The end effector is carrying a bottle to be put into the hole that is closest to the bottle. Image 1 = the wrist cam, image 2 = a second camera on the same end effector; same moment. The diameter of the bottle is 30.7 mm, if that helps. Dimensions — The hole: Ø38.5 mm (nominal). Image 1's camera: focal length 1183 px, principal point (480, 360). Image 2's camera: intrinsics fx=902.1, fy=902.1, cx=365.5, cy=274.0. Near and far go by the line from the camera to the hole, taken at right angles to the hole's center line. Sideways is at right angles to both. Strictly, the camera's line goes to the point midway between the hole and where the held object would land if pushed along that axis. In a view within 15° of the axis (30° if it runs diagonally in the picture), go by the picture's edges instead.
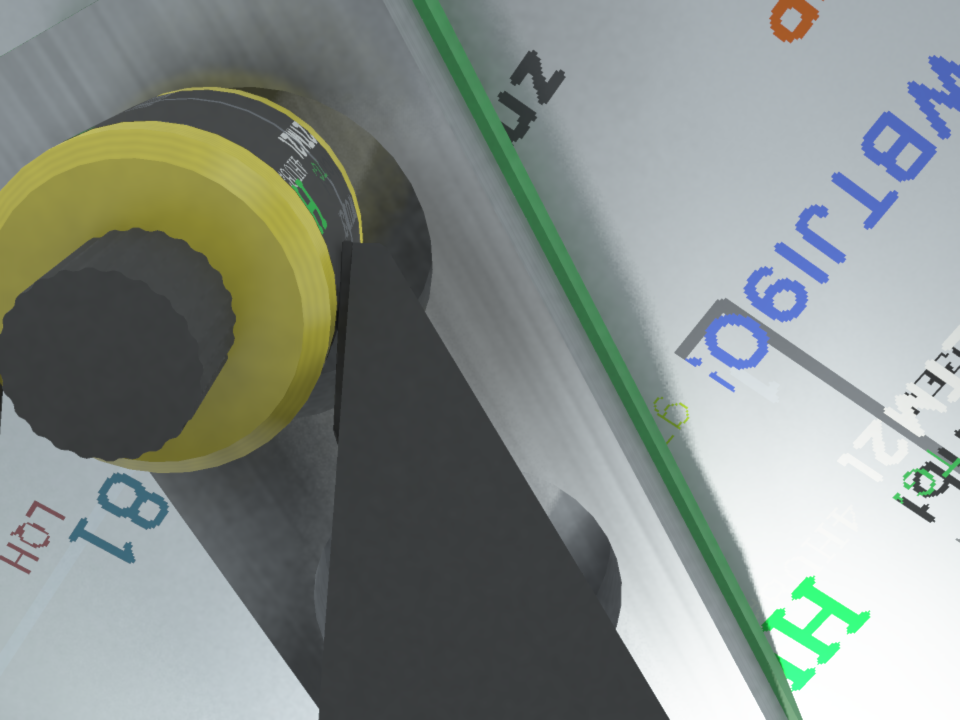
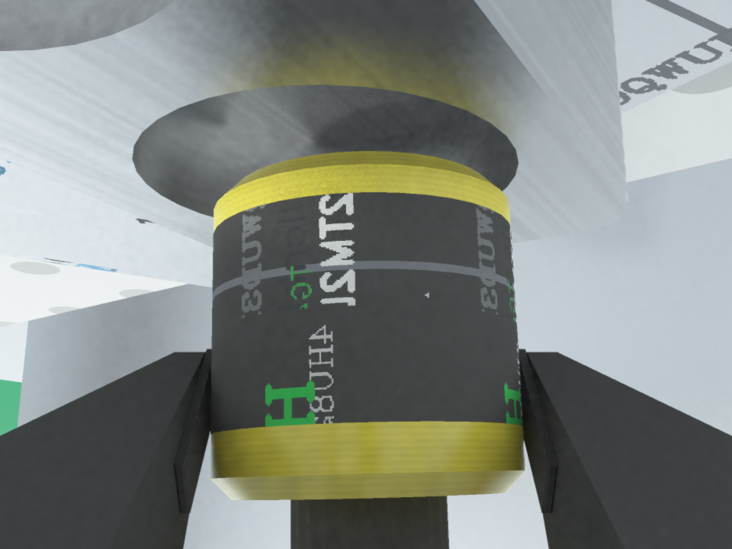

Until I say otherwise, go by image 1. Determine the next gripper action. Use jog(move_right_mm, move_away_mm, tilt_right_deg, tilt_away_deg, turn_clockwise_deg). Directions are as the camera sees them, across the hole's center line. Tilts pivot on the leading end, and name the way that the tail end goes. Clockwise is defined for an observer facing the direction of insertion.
jog(5.1, 1.8, 3, 2, 0)
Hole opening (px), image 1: (258, 263)
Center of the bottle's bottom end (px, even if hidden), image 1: (222, 228)
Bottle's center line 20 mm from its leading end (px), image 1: (176, 280)
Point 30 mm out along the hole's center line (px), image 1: (203, 371)
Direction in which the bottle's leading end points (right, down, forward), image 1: [0.01, -0.34, 0.94]
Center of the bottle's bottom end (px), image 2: (361, 196)
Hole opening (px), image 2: (327, 173)
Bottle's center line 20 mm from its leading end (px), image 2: (365, 385)
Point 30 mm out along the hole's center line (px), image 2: (323, 475)
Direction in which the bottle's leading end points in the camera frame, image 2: [-0.02, -0.97, 0.22]
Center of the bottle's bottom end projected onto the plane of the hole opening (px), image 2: (361, 188)
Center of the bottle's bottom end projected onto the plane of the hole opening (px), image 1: (224, 226)
